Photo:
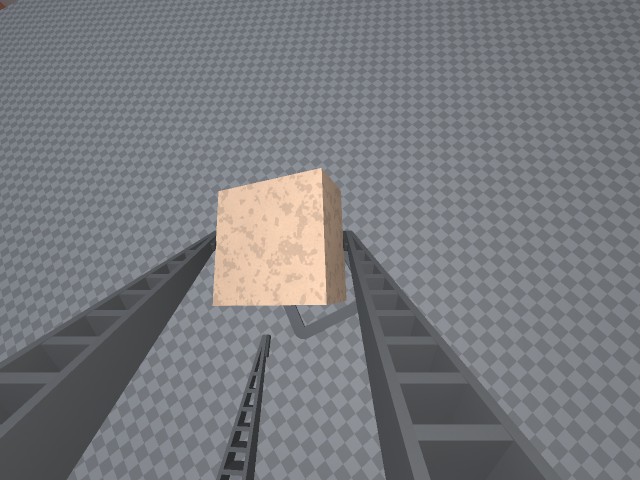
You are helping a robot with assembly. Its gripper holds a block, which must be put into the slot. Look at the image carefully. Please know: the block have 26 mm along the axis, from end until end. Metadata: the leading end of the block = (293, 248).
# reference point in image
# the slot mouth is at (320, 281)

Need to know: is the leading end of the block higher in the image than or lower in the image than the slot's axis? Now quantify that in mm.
3.5 mm higher
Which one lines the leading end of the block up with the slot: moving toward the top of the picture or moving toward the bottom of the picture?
down
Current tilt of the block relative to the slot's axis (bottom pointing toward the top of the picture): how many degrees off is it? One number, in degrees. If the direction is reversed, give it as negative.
7
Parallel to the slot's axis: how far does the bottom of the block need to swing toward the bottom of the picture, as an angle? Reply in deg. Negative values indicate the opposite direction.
7
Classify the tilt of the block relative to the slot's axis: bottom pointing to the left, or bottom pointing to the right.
right
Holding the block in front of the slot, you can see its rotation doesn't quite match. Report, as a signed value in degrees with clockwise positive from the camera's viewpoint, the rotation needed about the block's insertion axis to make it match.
-25 degrees
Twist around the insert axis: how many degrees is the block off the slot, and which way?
25°, clockwise
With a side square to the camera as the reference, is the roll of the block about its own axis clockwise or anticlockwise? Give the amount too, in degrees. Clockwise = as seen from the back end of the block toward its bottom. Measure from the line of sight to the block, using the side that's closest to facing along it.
20° anticlockwise
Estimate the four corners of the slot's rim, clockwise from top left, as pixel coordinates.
(278, 267), (334, 240), (364, 296), (304, 326)
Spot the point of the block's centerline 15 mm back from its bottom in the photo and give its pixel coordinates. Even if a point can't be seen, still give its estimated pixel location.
(278, 243)
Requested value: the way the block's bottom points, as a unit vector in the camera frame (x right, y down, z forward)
[0.38, 0.17, 0.91]
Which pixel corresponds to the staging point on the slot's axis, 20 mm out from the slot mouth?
(317, 277)
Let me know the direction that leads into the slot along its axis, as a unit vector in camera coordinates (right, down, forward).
[0.10, 0.31, 0.94]
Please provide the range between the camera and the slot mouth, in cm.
21.4 cm
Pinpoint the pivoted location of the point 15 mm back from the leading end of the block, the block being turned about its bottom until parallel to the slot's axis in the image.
(287, 239)
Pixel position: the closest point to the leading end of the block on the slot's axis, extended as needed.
(302, 254)
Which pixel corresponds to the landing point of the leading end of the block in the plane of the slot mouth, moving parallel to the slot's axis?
(314, 277)
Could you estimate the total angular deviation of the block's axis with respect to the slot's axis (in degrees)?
18
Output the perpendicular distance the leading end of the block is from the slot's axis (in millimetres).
5.8
